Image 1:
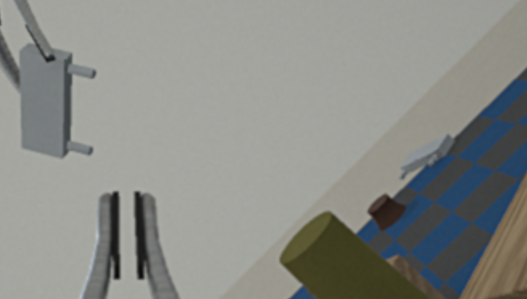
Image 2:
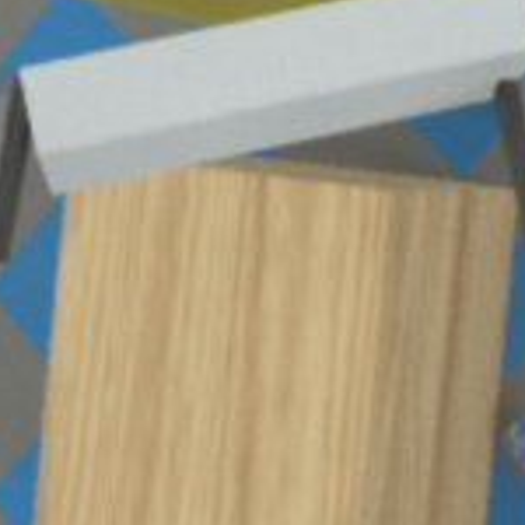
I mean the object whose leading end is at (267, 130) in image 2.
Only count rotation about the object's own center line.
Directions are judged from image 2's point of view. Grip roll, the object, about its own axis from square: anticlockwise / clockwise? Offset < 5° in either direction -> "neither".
anticlockwise

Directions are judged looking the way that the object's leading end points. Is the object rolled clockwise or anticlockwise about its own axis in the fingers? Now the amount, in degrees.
13° anticlockwise

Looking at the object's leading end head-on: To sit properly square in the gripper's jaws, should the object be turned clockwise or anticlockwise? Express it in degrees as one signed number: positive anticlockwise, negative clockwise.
13
